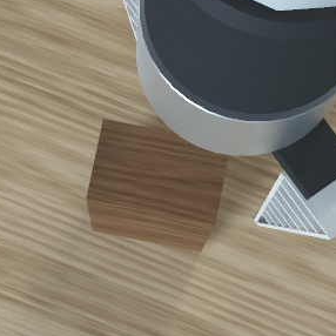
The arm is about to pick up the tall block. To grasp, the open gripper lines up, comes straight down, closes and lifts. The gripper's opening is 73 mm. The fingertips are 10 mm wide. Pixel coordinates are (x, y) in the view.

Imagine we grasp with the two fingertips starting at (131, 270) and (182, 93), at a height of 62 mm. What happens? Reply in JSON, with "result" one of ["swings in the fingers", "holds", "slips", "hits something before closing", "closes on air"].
{"result": "holds"}
